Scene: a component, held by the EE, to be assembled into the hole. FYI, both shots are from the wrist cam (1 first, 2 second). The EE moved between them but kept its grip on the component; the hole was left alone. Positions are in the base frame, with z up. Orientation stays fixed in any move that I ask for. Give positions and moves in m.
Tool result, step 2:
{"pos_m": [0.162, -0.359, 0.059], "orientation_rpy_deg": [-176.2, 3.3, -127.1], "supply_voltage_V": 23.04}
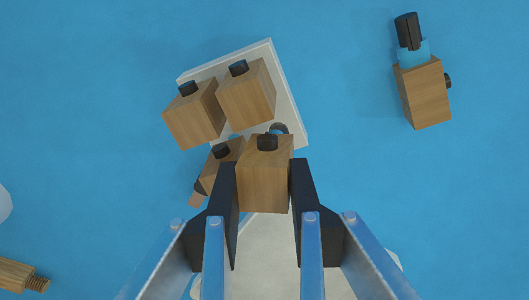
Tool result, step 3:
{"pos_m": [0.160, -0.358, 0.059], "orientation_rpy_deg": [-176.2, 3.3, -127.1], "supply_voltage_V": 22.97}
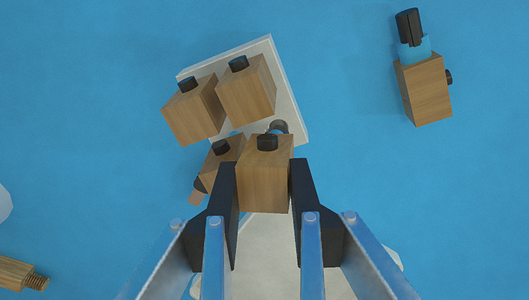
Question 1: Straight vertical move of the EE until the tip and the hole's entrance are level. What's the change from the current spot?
[0.000, 0.000, -0.020]
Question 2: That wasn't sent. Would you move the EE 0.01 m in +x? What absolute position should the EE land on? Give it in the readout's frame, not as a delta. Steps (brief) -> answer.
Now at [0.160, -0.358, 0.059]
Move by [0.010, 0.000, 0.000]
x: 0.160 + 0.010 = 0.170
y: -0.358 + 0.000 = -0.358
z: 0.059 + 0.000 = 0.059
So: [0.170, -0.358, 0.059]
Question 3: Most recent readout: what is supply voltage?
22.97 V
